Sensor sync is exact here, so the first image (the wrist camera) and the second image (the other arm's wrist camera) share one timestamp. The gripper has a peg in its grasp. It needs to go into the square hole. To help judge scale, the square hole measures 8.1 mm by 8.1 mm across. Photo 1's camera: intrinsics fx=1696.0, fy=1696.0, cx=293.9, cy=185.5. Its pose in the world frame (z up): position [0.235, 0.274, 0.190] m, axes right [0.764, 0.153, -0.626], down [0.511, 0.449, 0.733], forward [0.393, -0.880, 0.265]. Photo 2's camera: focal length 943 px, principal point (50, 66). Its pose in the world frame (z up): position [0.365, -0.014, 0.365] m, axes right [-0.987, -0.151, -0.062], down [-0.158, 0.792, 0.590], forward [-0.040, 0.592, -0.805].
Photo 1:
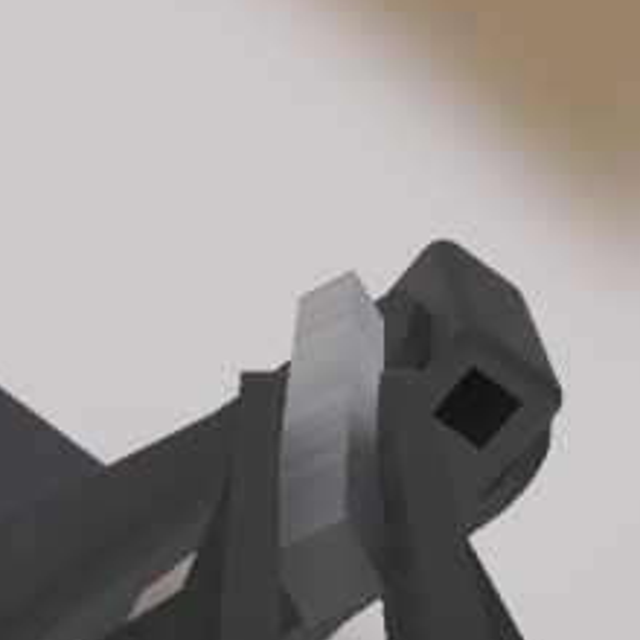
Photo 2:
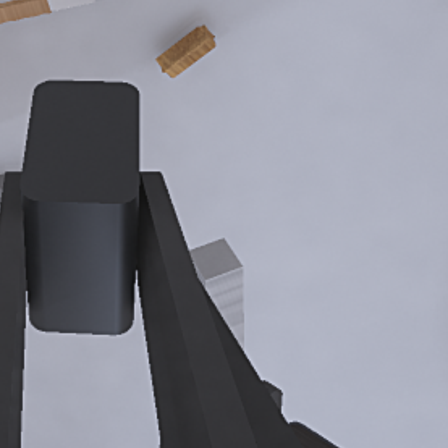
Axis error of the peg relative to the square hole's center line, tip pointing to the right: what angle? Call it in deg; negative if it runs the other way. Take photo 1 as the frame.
4

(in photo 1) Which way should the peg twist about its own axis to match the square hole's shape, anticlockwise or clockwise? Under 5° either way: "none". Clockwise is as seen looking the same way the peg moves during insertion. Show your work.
Across its tip, its midline runs from (314, 322) to (368, 295)
Matched to the square hole, that would run from (322, 331) to (360, 285)
So it's rolled about 23° clockwise
So: anticlockwise

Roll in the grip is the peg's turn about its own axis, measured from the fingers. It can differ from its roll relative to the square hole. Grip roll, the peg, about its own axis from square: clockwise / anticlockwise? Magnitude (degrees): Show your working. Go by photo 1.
Across its tip, its midline runs from (314, 322) to (368, 295)
Square in the fingers, that would run from (310, 308) to (372, 309)
So it's rolled about 29° anticlockwise
So: 29° anticlockwise

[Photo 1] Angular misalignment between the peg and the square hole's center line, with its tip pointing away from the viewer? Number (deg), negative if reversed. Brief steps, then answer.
Tip at (341, 308)
50 mm back along its center line: (330, 497)
If it were straight, that would be at (375, 531)
The difference has a component of 41.6 px toward the viewer
At about 9.89 px/mm, that's 41.6 / 9.89 = 4.2 mm
Its back end leans asin(4.2 / 50) = 5° that way, so its tip points away from the viewer
So: 5

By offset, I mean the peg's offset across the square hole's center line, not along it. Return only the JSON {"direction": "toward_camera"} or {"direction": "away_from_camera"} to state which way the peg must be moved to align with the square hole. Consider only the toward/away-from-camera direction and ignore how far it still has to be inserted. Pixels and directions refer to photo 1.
{"direction": "away_from_camera"}

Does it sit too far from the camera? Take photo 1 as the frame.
No.
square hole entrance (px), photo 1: (477, 408)
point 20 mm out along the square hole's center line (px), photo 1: (501, 490)
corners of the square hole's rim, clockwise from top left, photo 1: (472, 365), (524, 402), (481, 450), (430, 414)
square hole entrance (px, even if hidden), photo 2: (89, 249)
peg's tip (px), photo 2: (214, 258)
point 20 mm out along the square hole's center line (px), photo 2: (89, 320)
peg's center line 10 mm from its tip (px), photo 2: (216, 294)
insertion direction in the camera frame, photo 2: [-0.03, -0.79, -0.61]
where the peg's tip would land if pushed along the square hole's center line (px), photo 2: (215, 249)
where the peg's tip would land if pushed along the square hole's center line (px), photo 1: (340, 300)
